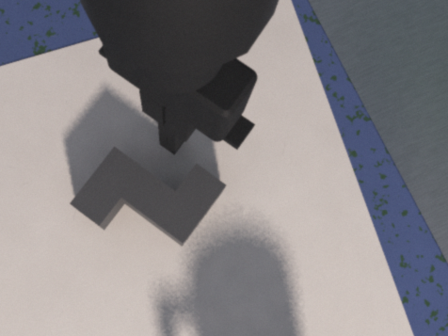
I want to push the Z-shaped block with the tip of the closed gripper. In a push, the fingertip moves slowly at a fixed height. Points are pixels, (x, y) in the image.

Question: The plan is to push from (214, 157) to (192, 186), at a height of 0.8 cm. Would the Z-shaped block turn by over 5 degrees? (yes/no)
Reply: yes
